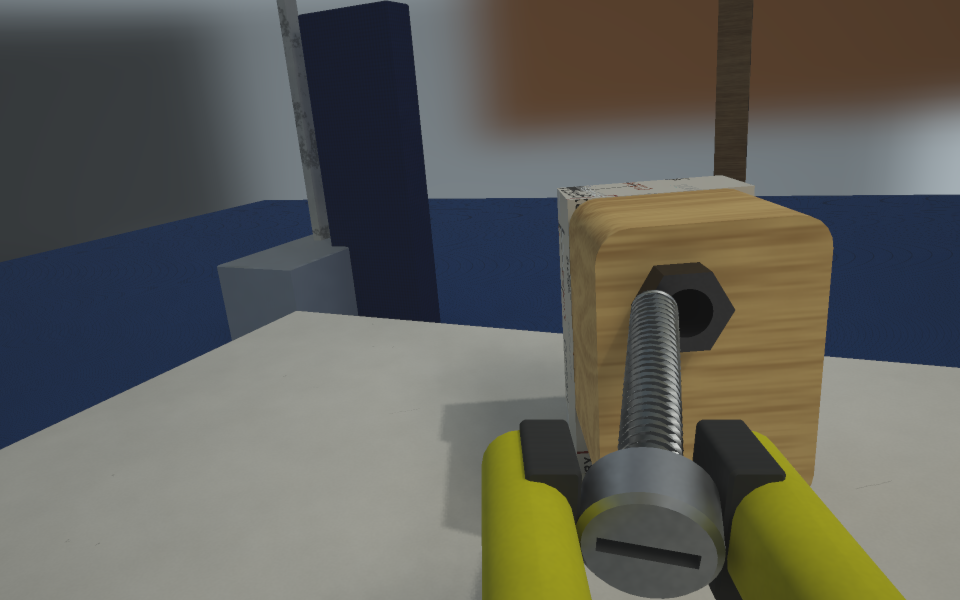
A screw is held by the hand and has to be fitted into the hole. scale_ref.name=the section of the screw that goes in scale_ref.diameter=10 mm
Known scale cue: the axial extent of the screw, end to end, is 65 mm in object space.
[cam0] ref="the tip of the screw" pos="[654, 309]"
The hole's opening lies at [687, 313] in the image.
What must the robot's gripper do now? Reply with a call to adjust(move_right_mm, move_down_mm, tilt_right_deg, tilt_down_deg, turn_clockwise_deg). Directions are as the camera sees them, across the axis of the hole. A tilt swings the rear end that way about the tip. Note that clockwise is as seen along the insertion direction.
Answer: adjust(7.7, 1.5, 14, -11, 0)
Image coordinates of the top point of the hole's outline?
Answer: [690, 289]
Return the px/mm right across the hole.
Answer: 4.6
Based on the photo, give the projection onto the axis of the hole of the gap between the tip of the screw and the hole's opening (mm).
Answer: 1.6
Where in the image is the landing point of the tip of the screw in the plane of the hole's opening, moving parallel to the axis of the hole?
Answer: [652, 306]
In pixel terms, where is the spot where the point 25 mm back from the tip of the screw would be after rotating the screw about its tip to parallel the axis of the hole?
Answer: [690, 353]
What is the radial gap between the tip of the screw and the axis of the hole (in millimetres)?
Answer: 7.8
